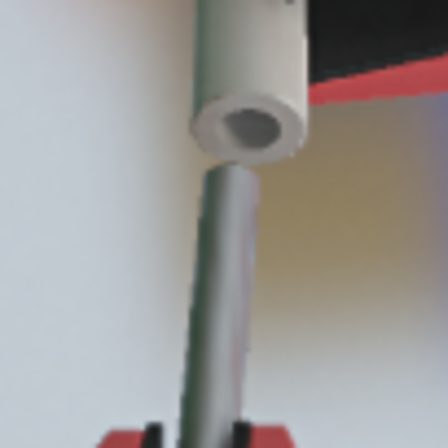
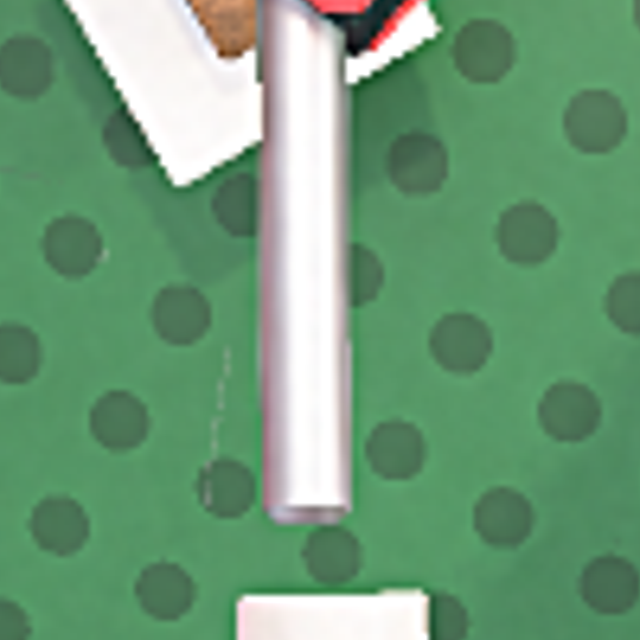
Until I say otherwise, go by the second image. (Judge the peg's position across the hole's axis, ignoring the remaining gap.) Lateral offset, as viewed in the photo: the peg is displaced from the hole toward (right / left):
Left
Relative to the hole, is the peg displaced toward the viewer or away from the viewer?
Away from the viewer
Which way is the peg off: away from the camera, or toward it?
away
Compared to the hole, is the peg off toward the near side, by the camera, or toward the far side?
Toward the far side, 2.2 mm.
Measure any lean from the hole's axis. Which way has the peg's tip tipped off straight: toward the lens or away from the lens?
Toward the lens, by 3°.
